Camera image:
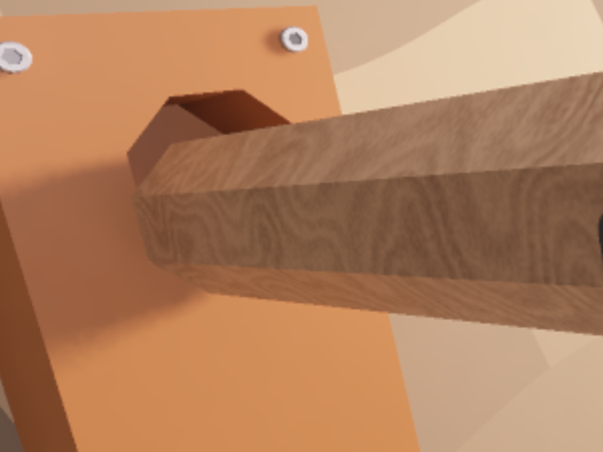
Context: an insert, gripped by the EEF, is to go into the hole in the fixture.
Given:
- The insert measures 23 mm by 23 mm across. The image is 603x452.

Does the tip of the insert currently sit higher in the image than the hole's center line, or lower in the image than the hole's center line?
Lower
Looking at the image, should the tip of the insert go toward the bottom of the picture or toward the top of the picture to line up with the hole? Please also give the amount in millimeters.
Up, 6 mm
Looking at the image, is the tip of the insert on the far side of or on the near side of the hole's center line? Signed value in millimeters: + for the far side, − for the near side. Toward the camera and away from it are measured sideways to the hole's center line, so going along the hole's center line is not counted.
-3
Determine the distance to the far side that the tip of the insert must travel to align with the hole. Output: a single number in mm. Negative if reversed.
+3
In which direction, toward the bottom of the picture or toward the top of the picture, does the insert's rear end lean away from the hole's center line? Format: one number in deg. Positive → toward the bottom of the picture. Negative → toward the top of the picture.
0
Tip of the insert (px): x=224, y=213
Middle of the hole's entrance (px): x=227, y=172
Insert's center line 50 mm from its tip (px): x=392, y=208
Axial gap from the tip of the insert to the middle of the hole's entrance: 4 mm
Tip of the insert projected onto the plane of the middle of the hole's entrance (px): x=214, y=213
